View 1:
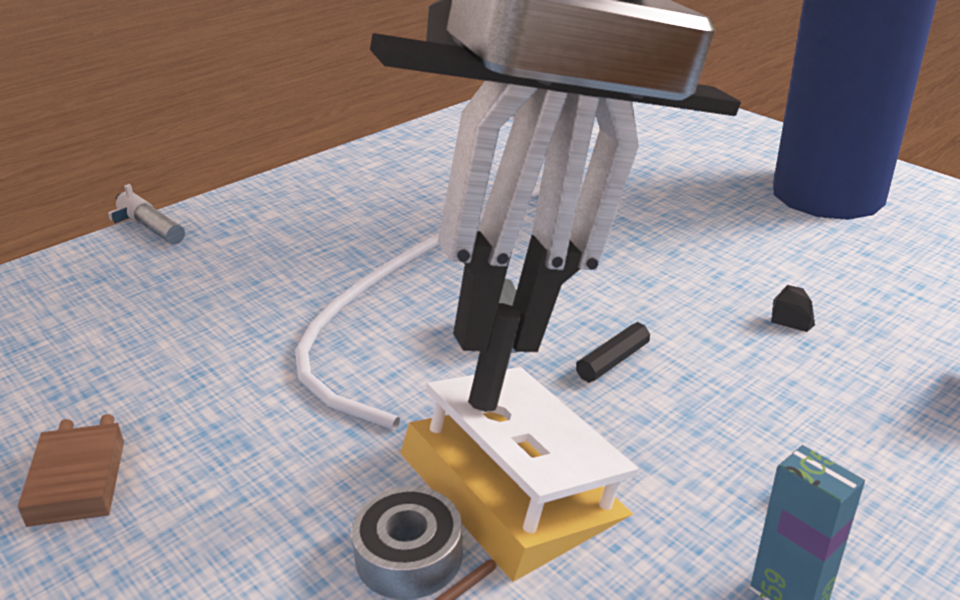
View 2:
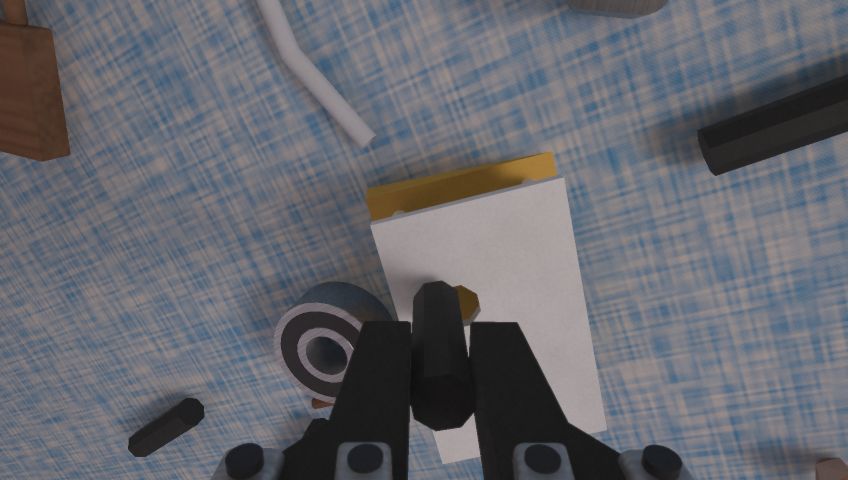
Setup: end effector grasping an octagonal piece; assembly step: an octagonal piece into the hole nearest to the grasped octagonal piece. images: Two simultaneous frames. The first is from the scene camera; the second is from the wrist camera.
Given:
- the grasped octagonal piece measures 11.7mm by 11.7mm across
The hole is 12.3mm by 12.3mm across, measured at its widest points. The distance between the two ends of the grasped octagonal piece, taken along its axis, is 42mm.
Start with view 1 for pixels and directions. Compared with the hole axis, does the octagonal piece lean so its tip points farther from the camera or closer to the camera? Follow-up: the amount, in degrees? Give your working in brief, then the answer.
Tip at (482, 403)
30 mm back along its center line: (499, 338)
If it were straight, that would be at (499, 338)
The difference has a component of 0.0 px closer to the camera
At about 1.15 px/mm, that's 0.0 / 1.15 = 0.0 mm
Its rear end leans asin(0.0 / 30) = 0° that way
Final answer: 0°
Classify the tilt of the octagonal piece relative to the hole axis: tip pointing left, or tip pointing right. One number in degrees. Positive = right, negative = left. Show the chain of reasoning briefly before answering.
Tip at (482, 403)
30 mm back along its center line: (499, 338)
If it were straight, that would be at (499, 338)
The difference has a component of 0.0 px left
At about 2.57 px/mm, that's 0.0 / 2.57 = 0.0 mm
Its rear end leans asin(0.0 / 30) = 0° that way
Final answer: 0
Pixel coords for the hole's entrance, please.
(496, 412)
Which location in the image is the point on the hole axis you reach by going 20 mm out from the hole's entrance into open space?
(507, 370)
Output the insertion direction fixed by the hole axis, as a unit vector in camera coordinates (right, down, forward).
[-0.21, 0.89, 0.41]
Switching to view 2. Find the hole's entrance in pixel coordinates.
(456, 307)
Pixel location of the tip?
(436, 302)
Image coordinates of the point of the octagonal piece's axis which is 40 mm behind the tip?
(442, 395)
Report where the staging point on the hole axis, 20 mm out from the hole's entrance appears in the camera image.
(462, 345)
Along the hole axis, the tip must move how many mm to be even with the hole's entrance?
2.8 mm
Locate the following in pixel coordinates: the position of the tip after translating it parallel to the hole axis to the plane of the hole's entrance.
(436, 297)
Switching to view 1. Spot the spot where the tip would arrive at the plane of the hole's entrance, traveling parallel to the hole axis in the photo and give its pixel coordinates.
(481, 409)
